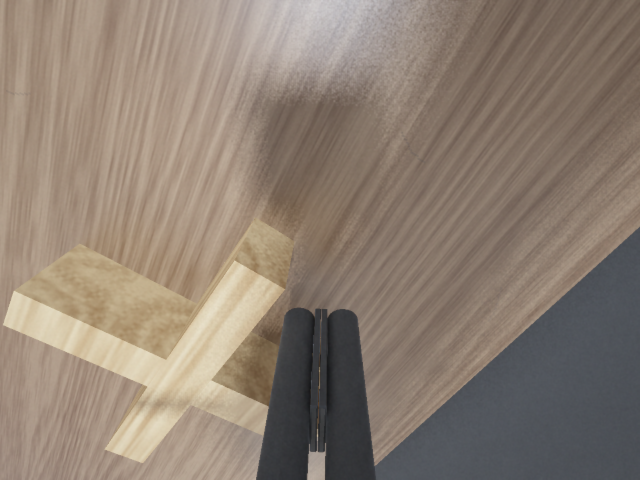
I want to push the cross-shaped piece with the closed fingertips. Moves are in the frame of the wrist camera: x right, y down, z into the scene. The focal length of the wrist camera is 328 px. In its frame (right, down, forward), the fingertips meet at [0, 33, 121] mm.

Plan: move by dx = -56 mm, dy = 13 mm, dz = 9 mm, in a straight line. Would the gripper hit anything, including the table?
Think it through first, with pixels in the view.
Path of the gripper's tip: [320, 329] to [177, 357]
Height above the table: 29 mm to 29 mm
After 12 mm, a finger hits the cross-shaped piece at [256, 318].
Answer: Yes.
